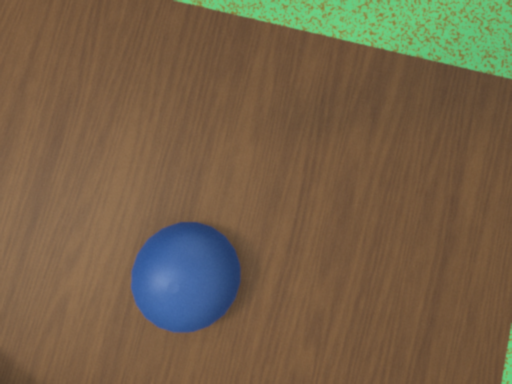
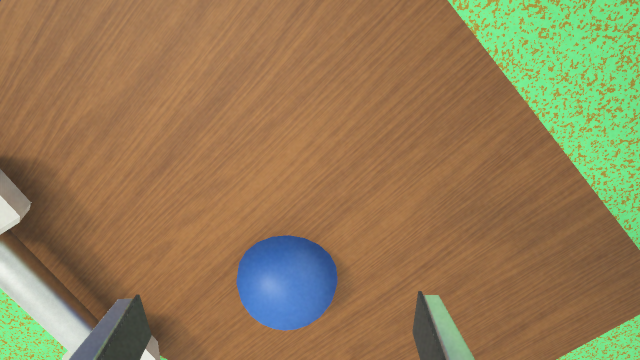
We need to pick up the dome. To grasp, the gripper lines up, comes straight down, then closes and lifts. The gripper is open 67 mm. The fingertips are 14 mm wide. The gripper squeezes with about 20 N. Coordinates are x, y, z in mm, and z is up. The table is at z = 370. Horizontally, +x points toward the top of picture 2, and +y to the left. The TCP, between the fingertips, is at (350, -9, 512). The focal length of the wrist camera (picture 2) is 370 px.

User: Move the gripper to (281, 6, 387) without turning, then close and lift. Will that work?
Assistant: No.
